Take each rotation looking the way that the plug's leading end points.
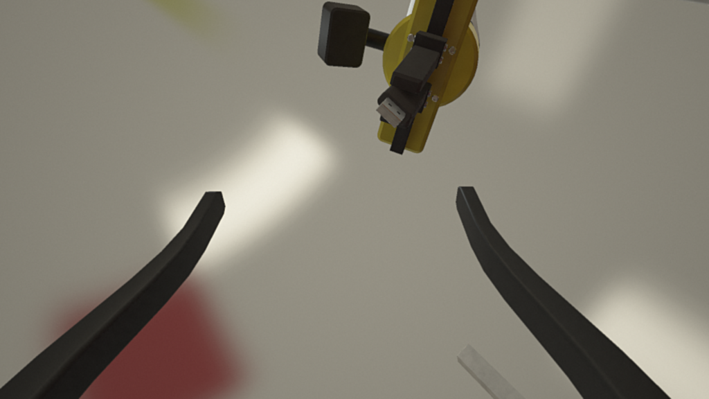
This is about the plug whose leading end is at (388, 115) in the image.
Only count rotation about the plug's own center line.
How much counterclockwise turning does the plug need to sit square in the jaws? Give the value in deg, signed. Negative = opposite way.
-25
